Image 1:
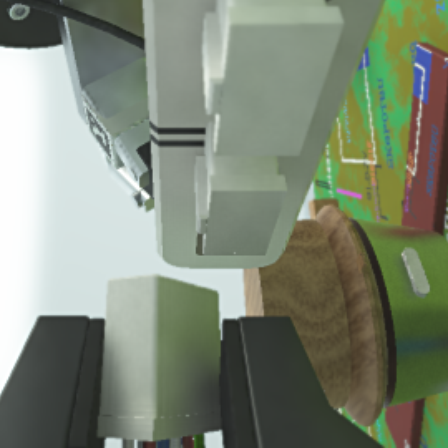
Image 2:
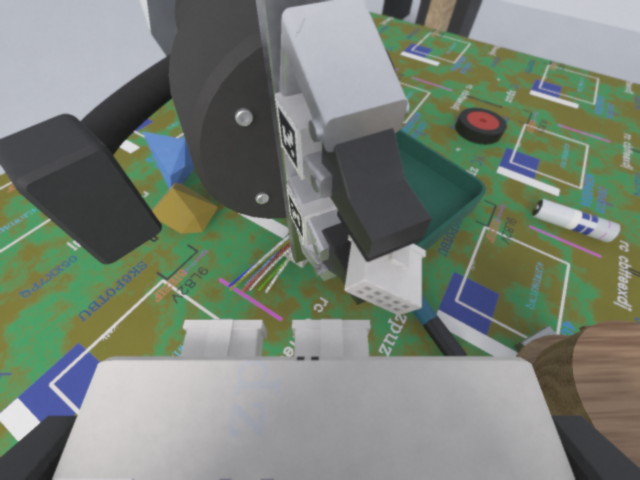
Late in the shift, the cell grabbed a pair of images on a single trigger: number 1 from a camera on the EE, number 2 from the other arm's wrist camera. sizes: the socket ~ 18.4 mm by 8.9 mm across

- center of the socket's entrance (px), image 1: (221, 235)
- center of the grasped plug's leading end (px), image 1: (166, 284)
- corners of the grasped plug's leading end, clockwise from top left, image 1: (105, 278), (157, 273), (220, 290), (173, 294)
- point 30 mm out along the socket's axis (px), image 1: (235, 439)
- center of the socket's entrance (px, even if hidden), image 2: (442, 367)
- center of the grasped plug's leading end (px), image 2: (383, 299)
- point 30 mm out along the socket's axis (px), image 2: (419, 262)
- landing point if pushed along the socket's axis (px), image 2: (390, 357)
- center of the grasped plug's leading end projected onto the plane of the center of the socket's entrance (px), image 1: (166, 198)

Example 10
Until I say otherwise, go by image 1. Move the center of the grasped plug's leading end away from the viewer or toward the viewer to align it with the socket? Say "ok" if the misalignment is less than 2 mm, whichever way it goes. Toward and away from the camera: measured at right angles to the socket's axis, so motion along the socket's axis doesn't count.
away

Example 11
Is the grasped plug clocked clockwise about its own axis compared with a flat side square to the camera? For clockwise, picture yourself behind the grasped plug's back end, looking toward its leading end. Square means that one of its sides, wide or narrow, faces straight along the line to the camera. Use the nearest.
no

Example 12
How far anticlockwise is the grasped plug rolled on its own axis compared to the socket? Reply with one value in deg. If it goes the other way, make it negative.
31

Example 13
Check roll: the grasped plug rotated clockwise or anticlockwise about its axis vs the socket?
anticlockwise

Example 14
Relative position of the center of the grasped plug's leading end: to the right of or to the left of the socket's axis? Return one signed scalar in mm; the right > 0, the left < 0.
-9.2

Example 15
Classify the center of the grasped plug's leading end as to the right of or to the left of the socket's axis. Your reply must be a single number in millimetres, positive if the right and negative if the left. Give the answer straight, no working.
-9.2

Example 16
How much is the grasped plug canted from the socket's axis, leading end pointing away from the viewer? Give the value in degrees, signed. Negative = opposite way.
-10

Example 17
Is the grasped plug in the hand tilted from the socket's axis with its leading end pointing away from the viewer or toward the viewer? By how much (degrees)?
toward, 10 deg

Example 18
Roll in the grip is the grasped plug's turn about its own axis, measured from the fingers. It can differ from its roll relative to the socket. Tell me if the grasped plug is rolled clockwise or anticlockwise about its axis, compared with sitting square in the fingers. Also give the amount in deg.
anticlockwise, 31 deg

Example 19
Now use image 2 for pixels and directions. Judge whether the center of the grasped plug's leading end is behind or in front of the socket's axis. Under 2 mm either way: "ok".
in front

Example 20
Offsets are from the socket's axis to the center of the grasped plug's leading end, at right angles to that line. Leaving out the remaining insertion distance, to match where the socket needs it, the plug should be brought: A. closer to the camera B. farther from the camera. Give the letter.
B

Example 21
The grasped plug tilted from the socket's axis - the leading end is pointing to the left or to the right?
left

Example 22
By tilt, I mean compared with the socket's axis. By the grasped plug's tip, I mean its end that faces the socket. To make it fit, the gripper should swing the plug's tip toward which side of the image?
Right
